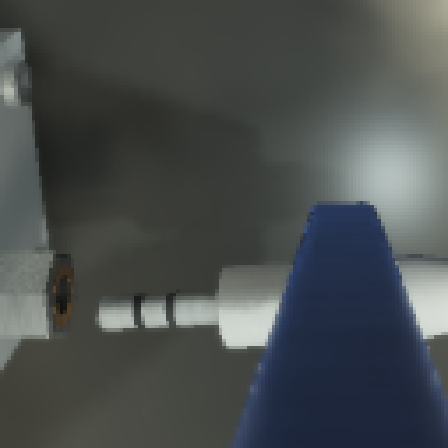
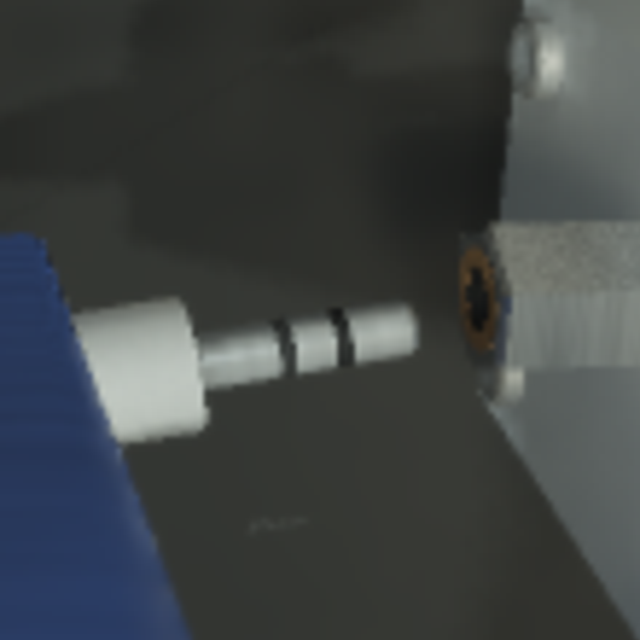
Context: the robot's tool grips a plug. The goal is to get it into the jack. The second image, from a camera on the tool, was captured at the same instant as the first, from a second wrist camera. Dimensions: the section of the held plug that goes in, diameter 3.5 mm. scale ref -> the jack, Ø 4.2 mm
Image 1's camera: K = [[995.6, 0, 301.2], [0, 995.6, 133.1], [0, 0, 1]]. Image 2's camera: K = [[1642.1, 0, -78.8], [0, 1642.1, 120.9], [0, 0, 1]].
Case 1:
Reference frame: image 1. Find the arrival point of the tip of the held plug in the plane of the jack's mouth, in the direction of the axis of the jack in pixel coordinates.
(53, 312)

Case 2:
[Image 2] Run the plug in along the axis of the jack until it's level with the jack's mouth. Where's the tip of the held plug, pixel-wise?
(495, 322)

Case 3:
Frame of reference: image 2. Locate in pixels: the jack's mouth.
(477, 299)

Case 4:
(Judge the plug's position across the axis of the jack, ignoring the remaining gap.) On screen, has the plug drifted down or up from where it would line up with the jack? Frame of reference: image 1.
Down

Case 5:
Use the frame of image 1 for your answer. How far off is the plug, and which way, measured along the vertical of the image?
2 mm toward the bottom

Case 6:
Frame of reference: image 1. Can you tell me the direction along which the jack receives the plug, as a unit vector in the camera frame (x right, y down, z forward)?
[-1.00, 0.00, 0.09]

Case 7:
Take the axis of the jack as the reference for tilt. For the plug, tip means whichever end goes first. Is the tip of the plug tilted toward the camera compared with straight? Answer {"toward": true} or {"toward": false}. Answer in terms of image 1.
{"toward": false}

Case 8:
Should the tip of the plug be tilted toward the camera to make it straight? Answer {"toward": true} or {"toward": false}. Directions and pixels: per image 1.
{"toward": true}

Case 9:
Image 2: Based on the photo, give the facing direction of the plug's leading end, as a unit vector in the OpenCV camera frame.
[0.99, -0.16, 0.02]

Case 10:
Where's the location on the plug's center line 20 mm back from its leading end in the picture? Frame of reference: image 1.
(285, 303)

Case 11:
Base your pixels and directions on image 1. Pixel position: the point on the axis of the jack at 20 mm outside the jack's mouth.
(244, 298)

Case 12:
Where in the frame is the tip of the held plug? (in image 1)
(100, 313)

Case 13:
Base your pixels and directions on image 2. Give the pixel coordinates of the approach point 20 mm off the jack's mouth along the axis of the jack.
(162, 309)

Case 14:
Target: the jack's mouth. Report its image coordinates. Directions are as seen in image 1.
(63, 295)

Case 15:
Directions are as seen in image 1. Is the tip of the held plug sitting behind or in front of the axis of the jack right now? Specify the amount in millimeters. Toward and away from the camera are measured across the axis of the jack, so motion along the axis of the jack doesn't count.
3 mm in front

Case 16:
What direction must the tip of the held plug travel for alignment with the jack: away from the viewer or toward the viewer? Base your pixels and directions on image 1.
away

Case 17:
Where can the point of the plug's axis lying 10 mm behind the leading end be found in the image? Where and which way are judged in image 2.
(252, 352)

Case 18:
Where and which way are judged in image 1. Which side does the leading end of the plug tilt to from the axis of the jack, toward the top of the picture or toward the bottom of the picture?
down

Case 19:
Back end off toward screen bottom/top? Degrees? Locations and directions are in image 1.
Toward screen top, 4°

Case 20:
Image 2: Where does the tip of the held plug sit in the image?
(412, 325)

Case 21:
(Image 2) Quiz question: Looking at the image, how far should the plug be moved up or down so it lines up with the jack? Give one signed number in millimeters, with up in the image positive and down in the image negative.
+2 mm
